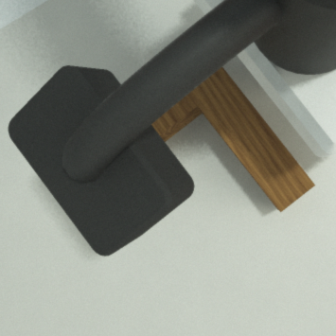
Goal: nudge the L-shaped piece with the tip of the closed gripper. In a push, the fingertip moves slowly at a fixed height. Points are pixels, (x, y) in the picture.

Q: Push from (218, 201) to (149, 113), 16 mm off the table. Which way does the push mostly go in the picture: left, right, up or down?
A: up

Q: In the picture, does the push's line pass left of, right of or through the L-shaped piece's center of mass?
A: Left of it

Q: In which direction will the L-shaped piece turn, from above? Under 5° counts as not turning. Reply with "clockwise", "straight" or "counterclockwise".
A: clockwise
